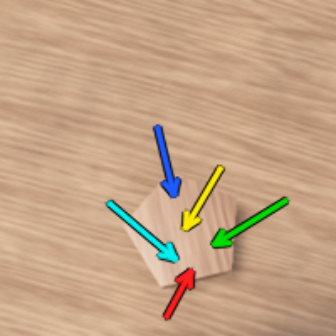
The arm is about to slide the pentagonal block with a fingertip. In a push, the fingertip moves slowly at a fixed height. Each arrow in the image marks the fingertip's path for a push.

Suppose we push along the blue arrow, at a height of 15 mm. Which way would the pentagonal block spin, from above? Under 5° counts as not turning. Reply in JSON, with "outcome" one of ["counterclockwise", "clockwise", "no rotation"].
{"outcome": "no rotation"}
